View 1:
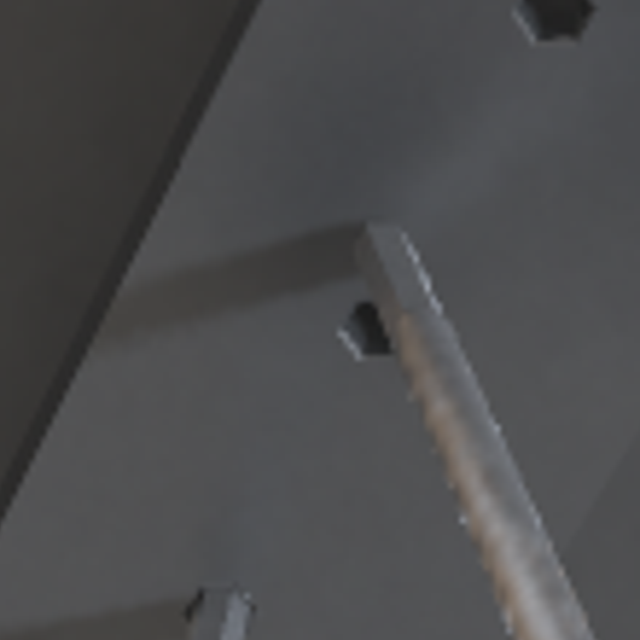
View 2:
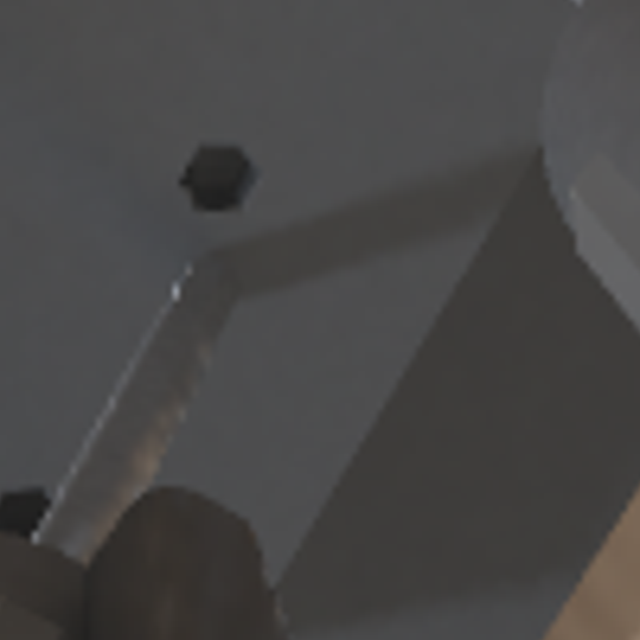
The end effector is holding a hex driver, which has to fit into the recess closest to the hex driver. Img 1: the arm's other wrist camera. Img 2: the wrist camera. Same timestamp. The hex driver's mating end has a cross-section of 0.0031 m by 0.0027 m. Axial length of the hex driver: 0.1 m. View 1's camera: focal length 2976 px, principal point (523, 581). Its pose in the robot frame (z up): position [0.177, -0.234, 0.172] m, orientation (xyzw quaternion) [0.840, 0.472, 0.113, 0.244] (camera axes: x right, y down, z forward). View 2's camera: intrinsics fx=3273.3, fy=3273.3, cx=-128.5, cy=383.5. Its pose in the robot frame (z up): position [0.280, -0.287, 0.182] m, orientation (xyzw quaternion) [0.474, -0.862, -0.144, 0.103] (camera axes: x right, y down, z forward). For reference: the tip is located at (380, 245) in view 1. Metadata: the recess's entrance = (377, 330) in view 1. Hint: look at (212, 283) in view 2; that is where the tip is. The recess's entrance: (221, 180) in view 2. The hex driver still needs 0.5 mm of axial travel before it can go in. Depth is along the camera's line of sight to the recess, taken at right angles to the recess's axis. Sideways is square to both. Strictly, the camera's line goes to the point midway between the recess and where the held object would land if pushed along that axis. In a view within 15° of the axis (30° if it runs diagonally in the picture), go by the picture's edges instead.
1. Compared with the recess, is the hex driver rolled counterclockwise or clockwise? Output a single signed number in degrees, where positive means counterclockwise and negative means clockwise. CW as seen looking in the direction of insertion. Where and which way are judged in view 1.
-3
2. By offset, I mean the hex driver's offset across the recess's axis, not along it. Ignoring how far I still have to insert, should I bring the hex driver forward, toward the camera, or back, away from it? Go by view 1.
I should bring it back.
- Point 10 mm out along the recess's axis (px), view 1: (360, 419)
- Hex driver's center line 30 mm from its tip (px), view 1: (517, 556)
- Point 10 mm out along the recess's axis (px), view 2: (253, 243)
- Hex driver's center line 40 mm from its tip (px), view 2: (62, 569)
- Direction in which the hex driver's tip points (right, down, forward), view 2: [0.24, -0.29, 0.93]
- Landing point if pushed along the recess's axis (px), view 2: (210, 280)
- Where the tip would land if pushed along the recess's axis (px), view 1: (381, 241)
